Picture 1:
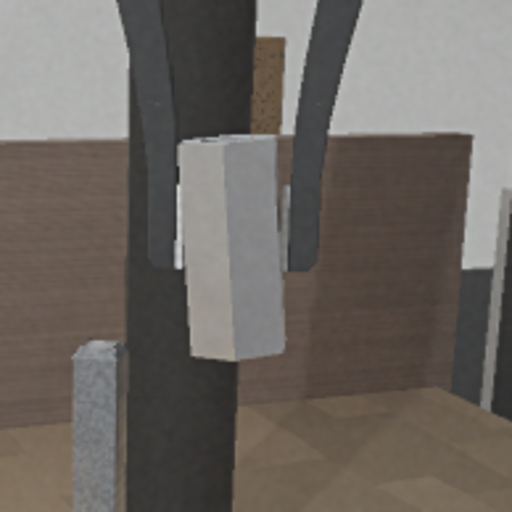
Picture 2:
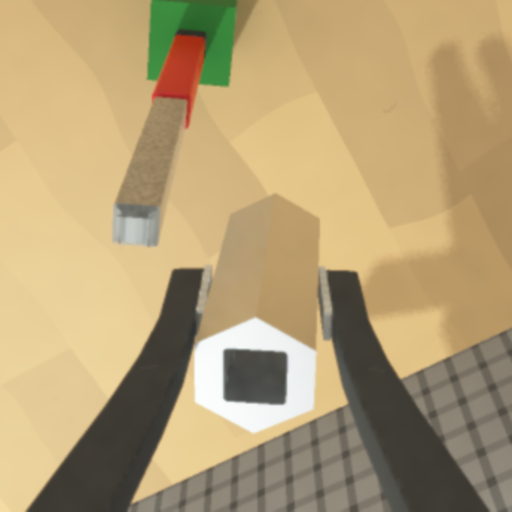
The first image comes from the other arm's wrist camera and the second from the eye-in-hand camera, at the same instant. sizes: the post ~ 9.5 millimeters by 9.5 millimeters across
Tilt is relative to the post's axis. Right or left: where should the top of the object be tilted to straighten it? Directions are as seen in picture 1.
right

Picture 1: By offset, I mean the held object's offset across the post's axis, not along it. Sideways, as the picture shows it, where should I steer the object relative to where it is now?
Further left

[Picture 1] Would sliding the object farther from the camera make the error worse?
No
